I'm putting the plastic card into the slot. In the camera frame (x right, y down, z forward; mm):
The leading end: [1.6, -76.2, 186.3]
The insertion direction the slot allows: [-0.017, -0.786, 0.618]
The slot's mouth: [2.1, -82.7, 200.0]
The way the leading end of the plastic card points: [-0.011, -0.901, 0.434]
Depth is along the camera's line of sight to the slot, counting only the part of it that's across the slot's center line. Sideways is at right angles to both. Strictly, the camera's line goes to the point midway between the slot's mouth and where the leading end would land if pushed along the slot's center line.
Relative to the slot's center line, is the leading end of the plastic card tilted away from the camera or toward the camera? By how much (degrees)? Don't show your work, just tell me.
12 deg toward
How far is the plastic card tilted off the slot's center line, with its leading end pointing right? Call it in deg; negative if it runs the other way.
1
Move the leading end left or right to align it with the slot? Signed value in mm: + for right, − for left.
0.4
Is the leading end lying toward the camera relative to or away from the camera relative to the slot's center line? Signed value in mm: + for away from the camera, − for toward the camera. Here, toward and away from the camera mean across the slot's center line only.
-6.7
